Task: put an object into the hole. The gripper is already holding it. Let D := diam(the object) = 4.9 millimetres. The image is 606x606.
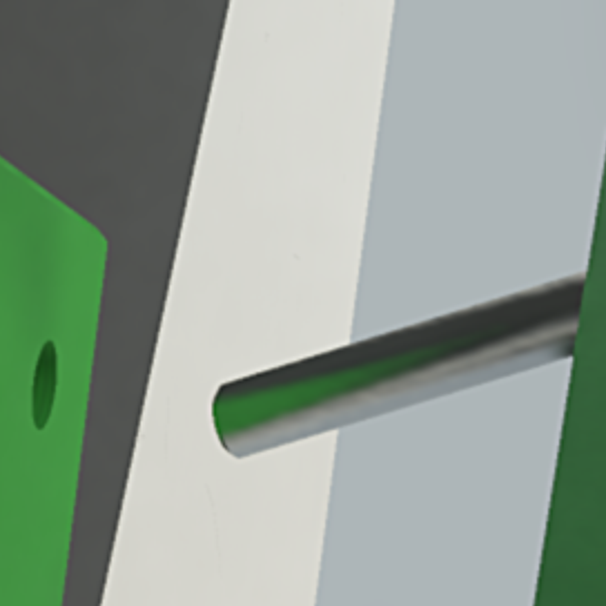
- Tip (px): [225, 422]
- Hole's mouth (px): [44, 384]
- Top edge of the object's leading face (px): [219, 392]
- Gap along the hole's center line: 11 mm
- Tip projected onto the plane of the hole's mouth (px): [47, 416]
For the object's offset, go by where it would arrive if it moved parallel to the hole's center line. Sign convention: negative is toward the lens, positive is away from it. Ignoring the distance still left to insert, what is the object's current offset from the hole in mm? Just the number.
2
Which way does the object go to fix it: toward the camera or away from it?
Toward the camera, 2 mm.
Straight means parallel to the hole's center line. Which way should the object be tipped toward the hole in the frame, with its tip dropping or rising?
rising
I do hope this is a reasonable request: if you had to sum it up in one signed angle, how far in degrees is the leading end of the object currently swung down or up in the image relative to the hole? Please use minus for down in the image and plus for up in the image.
-18°
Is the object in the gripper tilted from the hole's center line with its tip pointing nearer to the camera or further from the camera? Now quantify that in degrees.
Further, 12°
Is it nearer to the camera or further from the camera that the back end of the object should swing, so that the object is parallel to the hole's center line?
Further
